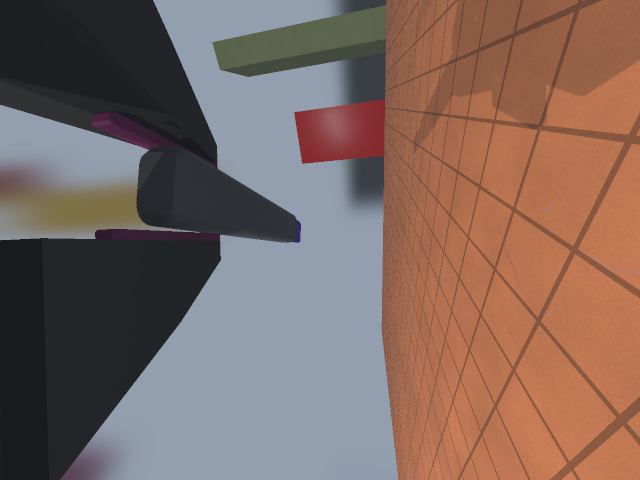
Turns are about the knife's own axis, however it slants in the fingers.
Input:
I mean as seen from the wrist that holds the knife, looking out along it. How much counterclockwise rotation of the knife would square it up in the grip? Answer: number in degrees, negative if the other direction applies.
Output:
4
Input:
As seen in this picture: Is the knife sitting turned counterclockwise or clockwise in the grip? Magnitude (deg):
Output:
Clockwise, 4 degrees
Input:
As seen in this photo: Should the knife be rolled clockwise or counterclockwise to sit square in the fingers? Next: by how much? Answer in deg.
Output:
Counterclockwise, 4 degrees
